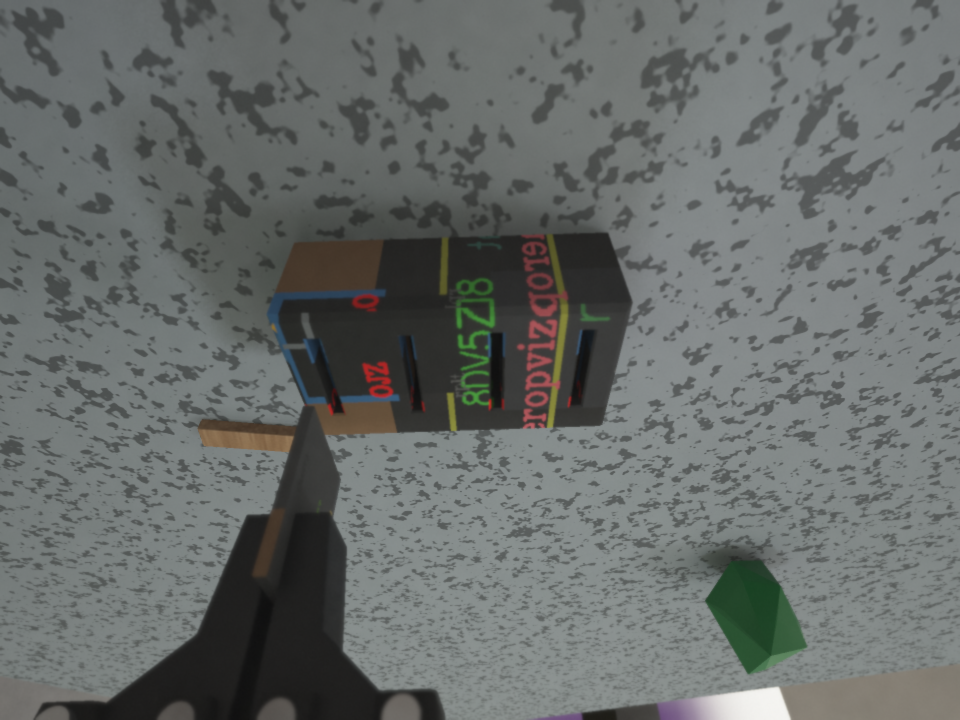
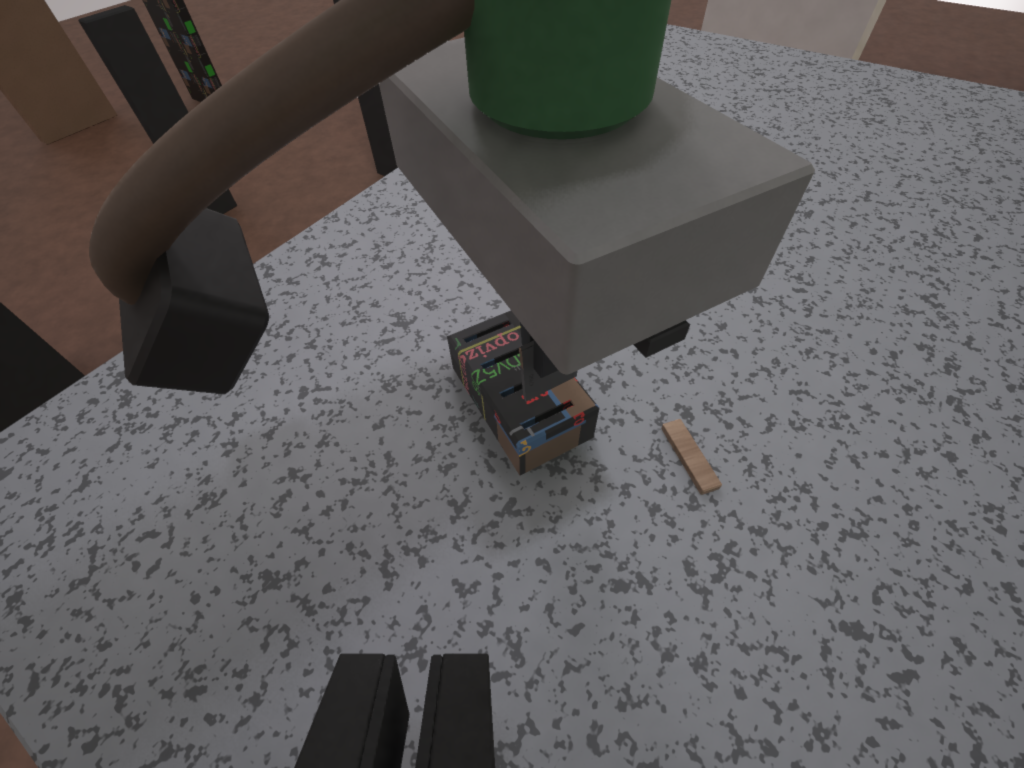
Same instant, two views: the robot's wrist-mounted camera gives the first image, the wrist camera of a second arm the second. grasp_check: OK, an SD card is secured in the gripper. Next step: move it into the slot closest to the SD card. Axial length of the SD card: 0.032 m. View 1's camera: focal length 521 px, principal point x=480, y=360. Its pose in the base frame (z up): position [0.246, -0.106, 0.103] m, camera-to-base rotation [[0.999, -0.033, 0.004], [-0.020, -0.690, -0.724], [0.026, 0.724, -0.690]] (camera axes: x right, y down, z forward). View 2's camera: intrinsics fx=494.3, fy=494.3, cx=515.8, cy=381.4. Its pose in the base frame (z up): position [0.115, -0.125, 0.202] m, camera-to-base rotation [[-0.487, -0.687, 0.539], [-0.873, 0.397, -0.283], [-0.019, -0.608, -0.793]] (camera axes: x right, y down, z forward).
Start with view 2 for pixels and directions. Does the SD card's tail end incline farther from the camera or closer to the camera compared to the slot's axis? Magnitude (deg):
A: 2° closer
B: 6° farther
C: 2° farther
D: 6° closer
A
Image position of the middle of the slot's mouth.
x=547, y=414
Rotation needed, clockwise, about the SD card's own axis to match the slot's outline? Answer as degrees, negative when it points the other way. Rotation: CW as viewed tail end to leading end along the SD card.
0
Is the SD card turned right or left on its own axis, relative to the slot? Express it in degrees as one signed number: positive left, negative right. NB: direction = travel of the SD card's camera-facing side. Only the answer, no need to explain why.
0
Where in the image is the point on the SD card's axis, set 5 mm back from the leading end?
x=550, y=380
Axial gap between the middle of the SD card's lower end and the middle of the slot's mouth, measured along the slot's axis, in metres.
0.0157 m
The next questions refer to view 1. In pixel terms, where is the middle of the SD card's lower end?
x=323, y=444
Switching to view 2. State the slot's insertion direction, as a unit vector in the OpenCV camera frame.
[0.02, 0.61, 0.79]
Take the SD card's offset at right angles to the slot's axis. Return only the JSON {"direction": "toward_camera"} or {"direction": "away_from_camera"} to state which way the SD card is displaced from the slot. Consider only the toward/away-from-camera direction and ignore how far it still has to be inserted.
{"direction": "away_from_camera"}
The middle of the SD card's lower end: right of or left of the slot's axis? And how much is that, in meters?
Right, 0.0006 m
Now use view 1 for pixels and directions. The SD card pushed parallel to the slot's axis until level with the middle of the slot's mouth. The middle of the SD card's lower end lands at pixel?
x=336, y=385
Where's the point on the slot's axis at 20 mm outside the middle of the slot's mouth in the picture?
x=307, y=458
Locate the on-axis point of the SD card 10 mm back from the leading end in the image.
x=313, y=488
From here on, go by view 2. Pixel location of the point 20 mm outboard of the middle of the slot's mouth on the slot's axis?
x=549, y=385
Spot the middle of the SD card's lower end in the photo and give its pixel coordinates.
x=550, y=387
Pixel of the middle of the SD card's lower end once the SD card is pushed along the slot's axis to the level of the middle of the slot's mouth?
x=549, y=409
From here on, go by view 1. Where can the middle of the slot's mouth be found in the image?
x=326, y=380
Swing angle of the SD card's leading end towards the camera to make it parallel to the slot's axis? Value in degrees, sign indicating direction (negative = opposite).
+3
